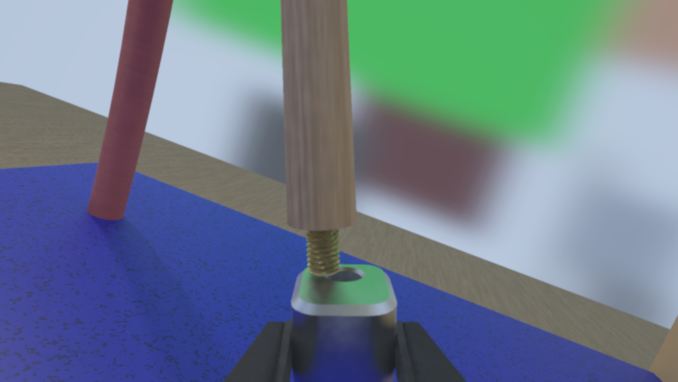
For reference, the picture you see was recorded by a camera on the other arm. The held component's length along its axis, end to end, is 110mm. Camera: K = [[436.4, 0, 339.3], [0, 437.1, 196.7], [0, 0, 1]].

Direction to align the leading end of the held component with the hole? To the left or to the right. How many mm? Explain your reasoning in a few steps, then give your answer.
Tip at (323, 270), hole at (344, 274)
Gap along the axis ≈ 1.3 mm
Pushed straight in, it lands at (323, 274)
Its miss has a component of 20.2 px to the left
Scale that way ≈ 3.31 px/mm
Offset = 20.2 / 3.31 = 6.1 mm
Final answer: right, 6.1 mm

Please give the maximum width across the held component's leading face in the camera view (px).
32 px

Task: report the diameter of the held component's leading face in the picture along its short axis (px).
11 px

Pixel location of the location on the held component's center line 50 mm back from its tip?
(317, 100)

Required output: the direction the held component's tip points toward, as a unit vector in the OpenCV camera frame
[0.03, 0.98, 0.18]

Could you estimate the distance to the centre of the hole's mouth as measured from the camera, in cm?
13.4 cm
